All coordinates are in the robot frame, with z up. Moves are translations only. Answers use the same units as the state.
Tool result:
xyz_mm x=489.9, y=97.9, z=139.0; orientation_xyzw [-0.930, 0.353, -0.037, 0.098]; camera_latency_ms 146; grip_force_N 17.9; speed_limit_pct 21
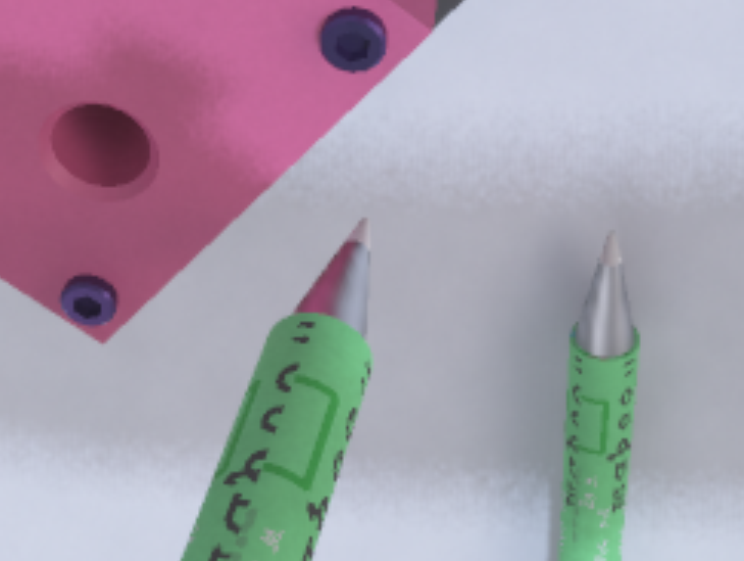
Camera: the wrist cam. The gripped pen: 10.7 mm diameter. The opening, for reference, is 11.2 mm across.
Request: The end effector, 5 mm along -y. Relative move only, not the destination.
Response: x=0.0, y=-5.0, z=0.0
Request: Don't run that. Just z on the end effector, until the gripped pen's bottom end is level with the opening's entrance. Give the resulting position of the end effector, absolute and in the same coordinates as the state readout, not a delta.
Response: x=489.9, y=97.9, z=137.2
